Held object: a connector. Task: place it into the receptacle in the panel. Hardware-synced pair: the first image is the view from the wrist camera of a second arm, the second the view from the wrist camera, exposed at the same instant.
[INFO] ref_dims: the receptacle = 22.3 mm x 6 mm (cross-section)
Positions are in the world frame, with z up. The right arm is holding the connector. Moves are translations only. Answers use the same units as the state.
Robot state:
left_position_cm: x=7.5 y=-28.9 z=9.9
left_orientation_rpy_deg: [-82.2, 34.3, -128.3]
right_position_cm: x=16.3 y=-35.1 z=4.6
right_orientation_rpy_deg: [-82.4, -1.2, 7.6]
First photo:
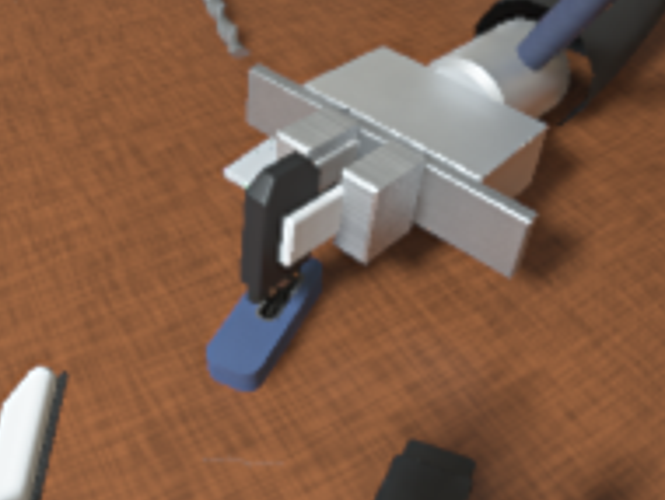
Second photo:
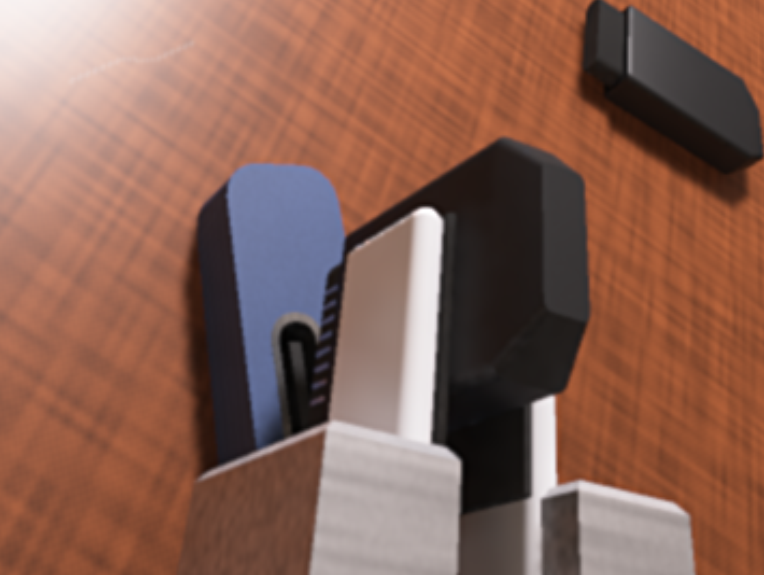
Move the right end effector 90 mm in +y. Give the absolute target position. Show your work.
Now at x=16.3 y=-35.1 z=4.6
Move by x=0.0 y=9.0 z=0.0
x: 16.3 + 0.0 = 16.3
y: -35.1 + 9.0 = -26.1
z: 4.6 + 0.0 = 4.6
So: x=16.3 y=-26.1 z=4.6
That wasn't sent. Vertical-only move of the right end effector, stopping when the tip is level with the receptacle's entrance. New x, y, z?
x=16.3 y=-35.1 z=3.8
